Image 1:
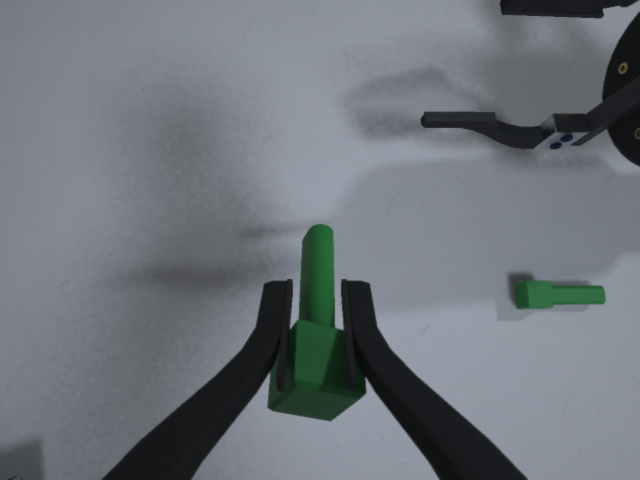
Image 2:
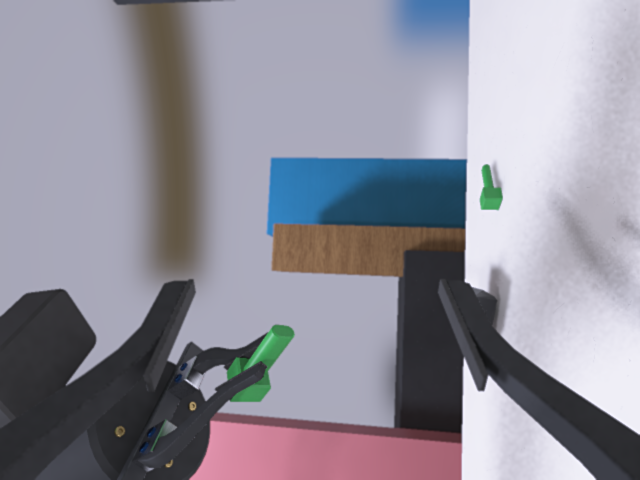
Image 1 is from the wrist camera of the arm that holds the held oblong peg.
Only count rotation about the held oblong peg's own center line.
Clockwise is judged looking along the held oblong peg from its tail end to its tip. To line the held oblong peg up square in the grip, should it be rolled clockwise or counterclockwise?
Counterclockwise
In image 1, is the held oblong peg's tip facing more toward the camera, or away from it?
Away
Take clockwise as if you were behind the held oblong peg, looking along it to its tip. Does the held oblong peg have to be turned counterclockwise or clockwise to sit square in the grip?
Counterclockwise
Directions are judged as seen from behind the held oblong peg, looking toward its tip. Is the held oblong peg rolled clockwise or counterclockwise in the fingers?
Clockwise
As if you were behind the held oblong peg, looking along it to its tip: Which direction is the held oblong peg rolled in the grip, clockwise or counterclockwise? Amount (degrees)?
24 degrees clockwise
